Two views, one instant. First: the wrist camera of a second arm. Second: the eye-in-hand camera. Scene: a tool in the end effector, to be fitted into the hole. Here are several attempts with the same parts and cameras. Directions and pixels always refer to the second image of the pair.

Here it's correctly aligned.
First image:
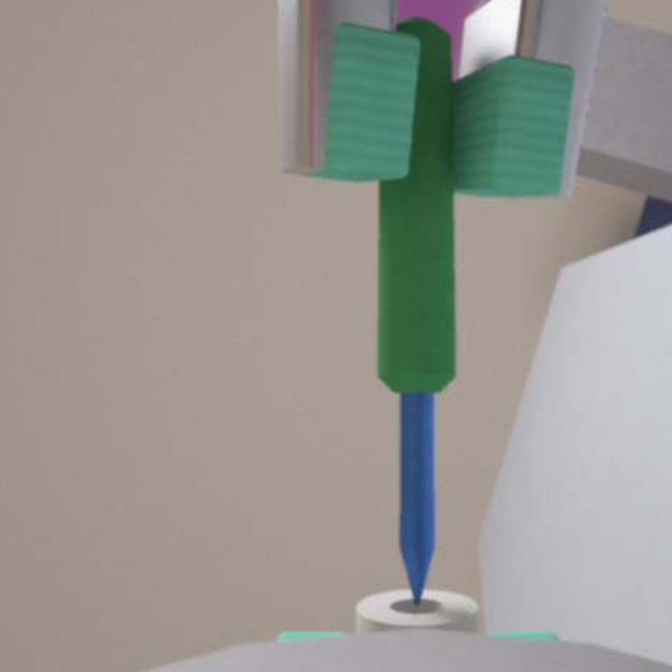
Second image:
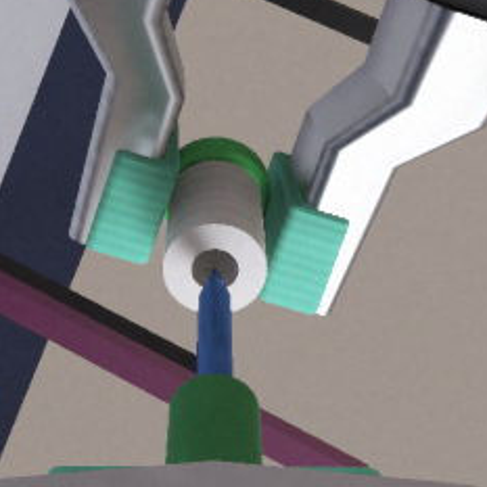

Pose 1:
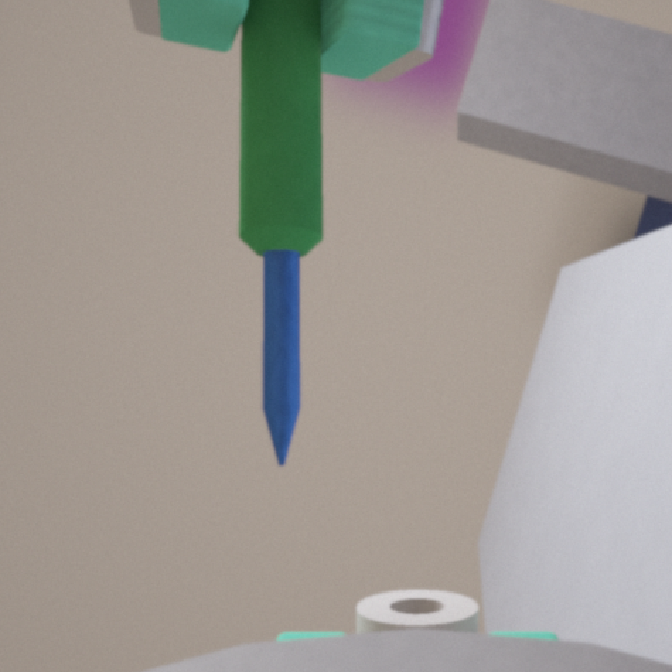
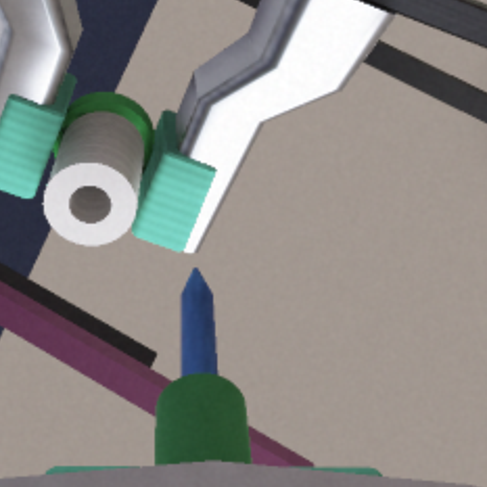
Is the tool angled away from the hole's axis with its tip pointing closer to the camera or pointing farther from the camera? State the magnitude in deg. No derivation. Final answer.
0°
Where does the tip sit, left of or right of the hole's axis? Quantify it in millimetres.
16 mm right
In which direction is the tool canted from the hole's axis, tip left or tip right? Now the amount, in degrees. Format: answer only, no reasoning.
2° left
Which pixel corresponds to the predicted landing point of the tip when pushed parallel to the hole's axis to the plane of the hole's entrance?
[197, 206]

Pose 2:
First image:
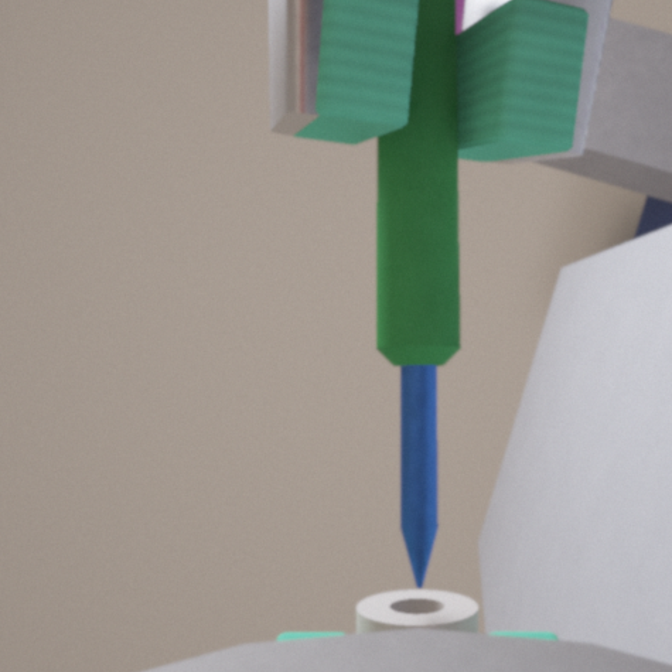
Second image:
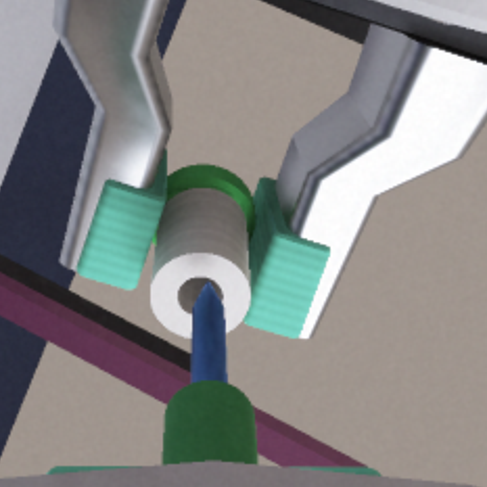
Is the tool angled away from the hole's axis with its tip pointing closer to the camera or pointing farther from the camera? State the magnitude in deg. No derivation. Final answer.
2° farther
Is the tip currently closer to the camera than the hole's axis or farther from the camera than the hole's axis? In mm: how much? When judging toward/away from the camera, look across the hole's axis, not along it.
4 mm closer
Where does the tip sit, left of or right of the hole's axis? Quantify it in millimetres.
1 mm right
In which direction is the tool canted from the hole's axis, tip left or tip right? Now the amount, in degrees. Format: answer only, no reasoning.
1° left
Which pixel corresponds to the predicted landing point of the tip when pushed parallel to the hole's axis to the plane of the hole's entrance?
[208, 270]

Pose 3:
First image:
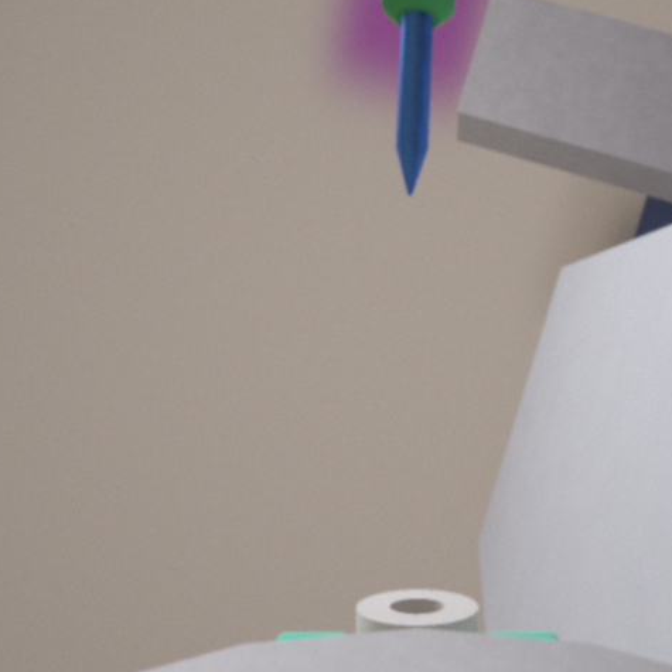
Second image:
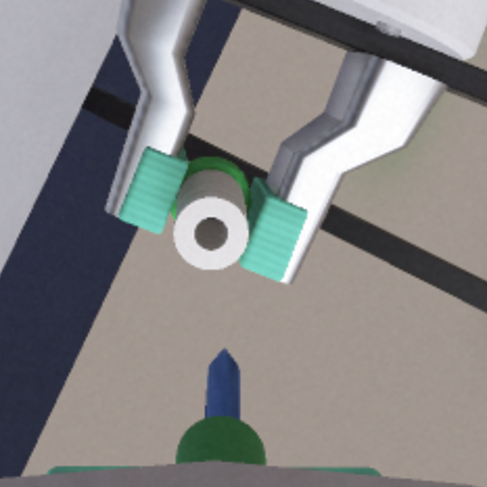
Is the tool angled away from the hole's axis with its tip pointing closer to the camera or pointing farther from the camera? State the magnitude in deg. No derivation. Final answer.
2° farther
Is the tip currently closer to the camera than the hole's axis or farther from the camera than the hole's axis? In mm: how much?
2 mm closer
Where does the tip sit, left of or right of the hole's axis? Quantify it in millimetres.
2 mm right
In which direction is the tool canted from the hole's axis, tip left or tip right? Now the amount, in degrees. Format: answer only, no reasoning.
2° right
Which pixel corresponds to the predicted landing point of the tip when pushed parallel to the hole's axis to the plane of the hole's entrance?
[219, 225]

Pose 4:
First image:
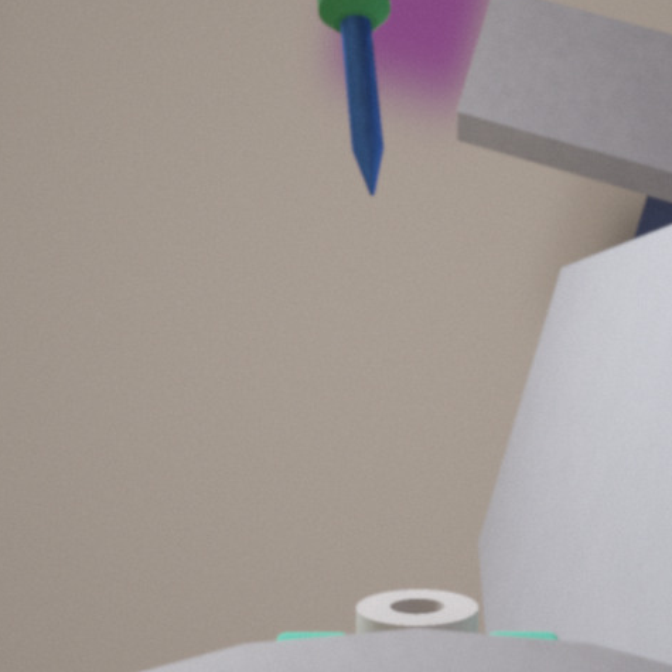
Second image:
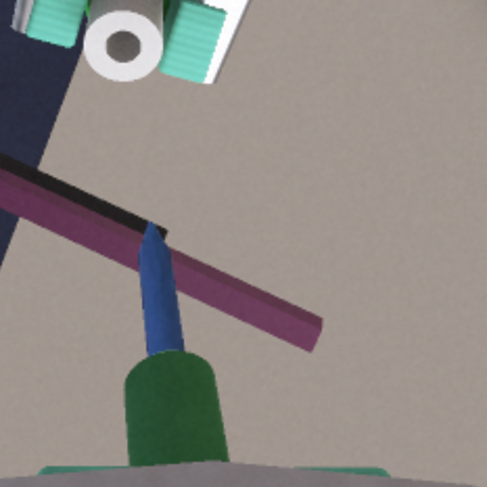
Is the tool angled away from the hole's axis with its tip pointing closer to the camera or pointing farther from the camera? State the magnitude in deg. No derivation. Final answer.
2° closer
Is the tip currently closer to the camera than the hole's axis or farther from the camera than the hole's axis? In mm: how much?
0 mm
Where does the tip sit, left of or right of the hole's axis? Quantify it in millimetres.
6 mm right
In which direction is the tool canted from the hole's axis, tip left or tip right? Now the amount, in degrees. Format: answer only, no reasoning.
6° left
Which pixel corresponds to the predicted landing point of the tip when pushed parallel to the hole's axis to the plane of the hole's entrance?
[155, 49]

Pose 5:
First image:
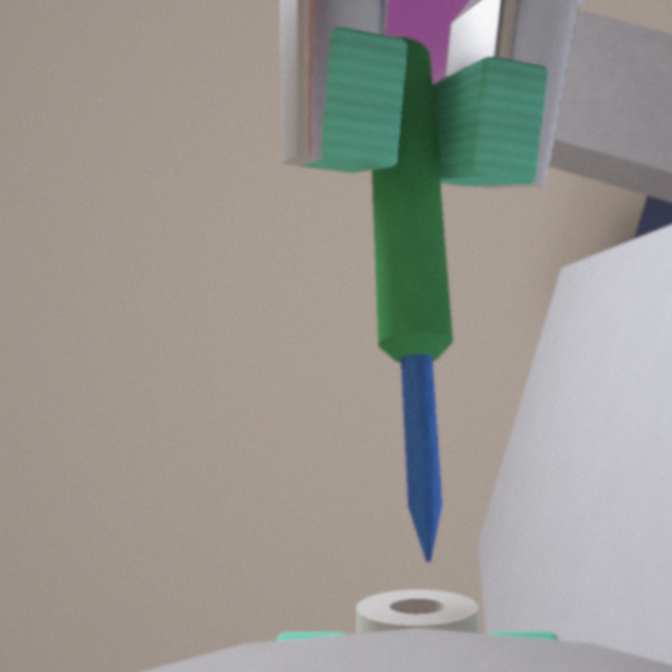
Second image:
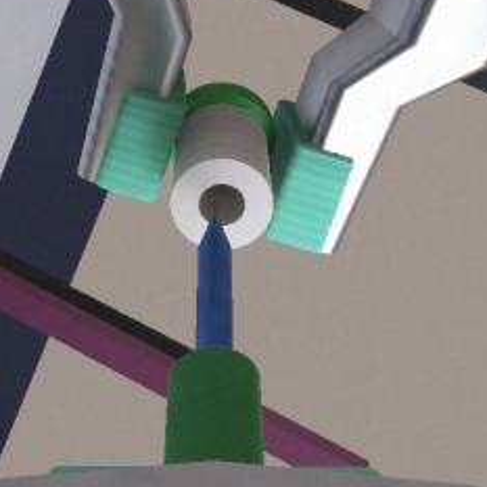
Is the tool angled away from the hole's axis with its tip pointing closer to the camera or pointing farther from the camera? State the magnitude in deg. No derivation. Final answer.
10° closer
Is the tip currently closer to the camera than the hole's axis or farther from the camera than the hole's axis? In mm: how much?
1 mm closer
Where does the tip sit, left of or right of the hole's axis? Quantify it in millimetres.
1 mm left
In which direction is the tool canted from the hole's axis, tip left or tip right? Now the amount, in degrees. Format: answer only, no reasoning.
0°
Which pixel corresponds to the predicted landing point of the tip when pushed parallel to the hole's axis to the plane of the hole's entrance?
[215, 196]
